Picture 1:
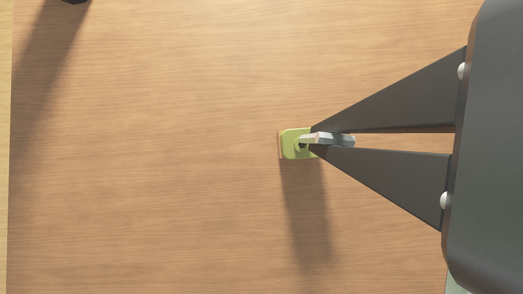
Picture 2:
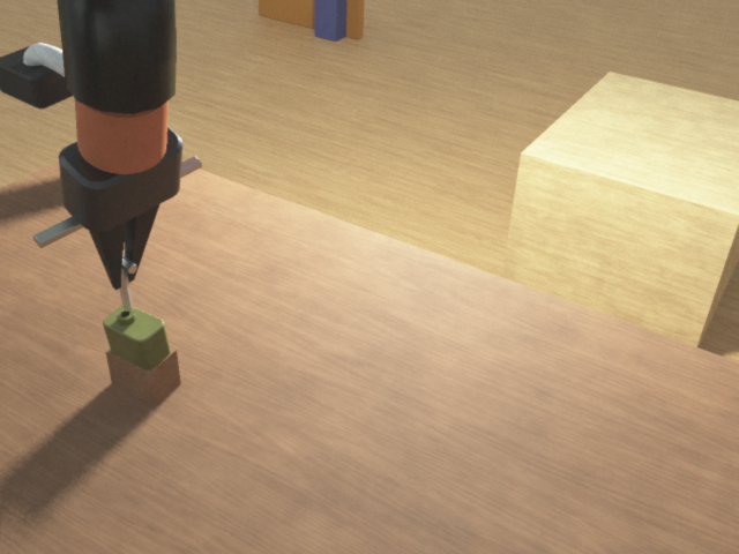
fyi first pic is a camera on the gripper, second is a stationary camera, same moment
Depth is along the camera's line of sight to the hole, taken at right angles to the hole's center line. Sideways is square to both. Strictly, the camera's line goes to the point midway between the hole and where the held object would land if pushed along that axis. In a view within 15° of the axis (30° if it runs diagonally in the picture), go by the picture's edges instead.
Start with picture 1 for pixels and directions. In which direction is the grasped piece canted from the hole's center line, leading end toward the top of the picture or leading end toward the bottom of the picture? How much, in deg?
down, 1 degree
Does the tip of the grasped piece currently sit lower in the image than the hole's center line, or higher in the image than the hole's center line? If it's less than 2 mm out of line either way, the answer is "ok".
higher
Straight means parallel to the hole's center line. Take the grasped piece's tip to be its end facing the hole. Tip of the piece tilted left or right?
Left
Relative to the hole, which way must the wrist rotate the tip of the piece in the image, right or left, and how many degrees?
Right, 4 degrees
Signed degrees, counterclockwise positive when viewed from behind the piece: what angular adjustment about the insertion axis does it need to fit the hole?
+11
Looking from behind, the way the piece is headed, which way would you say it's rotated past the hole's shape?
Clockwise.
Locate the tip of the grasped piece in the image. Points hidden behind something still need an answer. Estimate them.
(302,139)
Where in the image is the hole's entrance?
(302,144)
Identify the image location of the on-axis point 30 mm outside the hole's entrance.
(309,145)
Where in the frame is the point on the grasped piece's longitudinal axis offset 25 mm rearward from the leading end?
(310,138)
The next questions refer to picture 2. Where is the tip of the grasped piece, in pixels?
(128,308)
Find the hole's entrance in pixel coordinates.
(125,313)
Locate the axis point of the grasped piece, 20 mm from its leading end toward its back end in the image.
(124,290)
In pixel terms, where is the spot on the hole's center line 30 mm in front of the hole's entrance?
(117,285)
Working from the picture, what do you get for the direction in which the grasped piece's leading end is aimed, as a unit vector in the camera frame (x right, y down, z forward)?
[-0.03, 0.75, 0.66]
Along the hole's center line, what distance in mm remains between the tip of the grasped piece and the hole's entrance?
2.2 mm
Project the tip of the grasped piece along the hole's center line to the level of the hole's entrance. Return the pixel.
(129,310)
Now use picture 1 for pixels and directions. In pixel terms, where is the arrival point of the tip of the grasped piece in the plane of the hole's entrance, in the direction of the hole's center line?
(302,139)
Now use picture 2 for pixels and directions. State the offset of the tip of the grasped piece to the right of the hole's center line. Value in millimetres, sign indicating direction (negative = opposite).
+3.9
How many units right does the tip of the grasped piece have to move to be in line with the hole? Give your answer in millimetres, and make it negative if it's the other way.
-3.9
